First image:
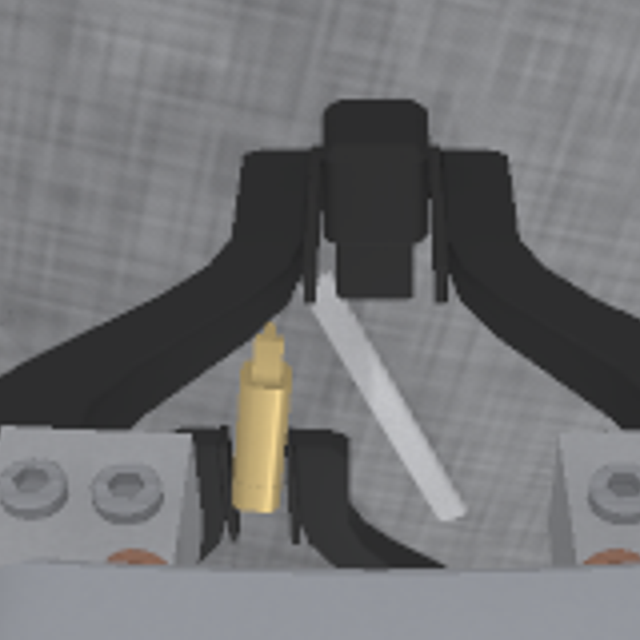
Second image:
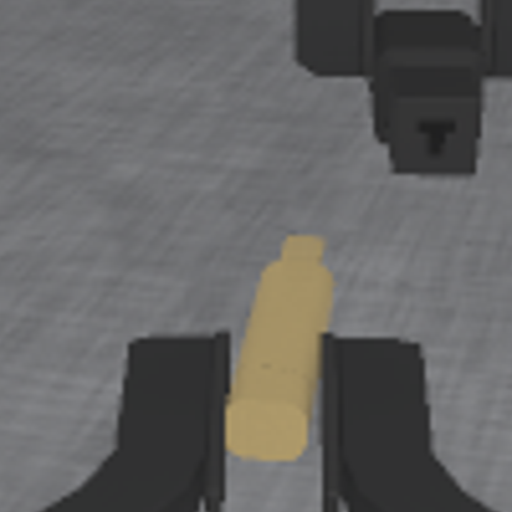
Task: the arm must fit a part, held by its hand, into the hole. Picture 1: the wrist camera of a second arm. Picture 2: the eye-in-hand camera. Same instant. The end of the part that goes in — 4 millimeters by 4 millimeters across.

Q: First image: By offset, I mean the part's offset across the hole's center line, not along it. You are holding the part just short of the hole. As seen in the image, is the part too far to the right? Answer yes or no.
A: No

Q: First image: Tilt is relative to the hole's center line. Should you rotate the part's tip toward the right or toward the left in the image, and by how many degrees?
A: Toward the left, 6.4°

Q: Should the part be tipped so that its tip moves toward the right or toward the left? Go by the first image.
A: Its tip should move toward the left.

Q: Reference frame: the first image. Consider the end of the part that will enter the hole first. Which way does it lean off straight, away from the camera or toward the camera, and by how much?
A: Away from the camera, 1.8°

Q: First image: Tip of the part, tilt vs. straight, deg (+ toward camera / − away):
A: -1.8°

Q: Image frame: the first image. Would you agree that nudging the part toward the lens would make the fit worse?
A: No

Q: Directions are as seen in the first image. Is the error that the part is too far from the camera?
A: Yes
